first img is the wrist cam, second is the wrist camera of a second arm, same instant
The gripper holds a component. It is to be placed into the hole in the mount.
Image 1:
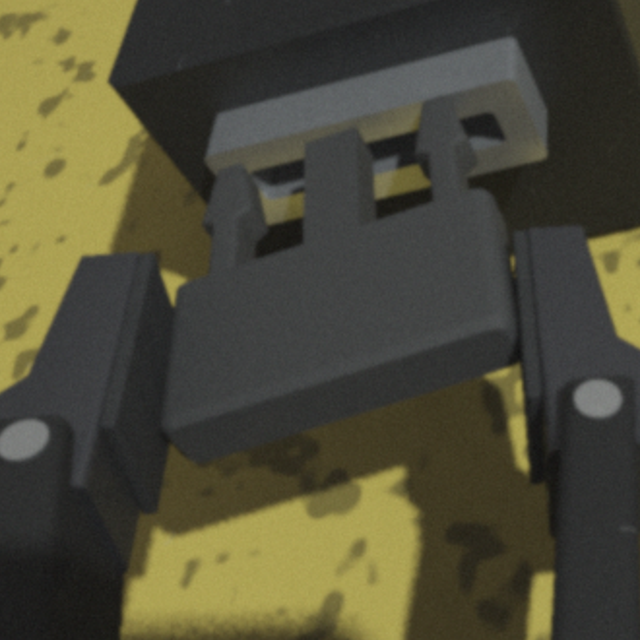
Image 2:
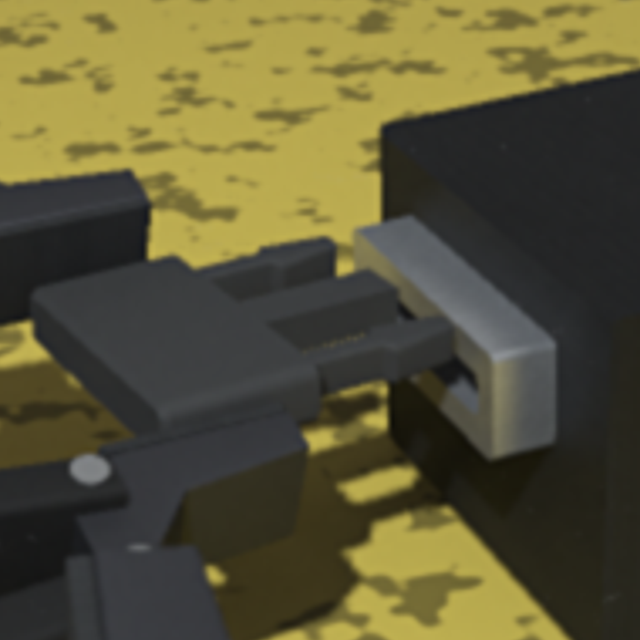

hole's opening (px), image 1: [376, 157]
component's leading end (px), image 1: [339, 147]
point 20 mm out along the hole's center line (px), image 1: [362, 266]
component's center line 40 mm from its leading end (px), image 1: [343, 374]
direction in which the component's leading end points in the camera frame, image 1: [-0.16, -0.70, 0.69]
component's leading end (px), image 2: [386, 295]
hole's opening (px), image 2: [419, 339]
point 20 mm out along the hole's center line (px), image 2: [279, 372]
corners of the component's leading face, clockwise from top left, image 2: [324, 233], [454, 323], [452, 362], [324, 270]
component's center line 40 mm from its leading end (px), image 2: [116, 367]
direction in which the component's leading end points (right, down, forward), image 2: [0.89, -0.29, 0.34]
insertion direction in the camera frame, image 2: [0.95, -0.25, 0.20]
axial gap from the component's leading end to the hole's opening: 4 mm
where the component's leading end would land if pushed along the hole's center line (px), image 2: [411, 289]
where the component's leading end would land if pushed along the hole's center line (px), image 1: [342, 128]
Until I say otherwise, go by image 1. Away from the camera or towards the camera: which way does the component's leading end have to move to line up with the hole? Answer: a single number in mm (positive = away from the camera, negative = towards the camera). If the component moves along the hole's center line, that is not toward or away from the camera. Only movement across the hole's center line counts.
4
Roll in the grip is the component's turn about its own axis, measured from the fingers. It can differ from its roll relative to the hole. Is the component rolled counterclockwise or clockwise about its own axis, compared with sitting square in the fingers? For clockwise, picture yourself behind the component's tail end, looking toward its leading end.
counterclockwise
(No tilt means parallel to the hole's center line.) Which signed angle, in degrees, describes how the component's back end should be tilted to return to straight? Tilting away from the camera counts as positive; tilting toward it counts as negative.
+7°
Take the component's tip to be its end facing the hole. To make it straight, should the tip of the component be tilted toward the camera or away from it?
The tip should be tilted 7° toward the camera.
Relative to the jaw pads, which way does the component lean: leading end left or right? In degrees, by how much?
left, 3°
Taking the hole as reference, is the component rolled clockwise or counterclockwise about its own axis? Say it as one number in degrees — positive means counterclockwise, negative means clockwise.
-1
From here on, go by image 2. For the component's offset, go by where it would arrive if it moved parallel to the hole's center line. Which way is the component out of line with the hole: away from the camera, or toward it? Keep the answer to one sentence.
It is out of line toward the camera.
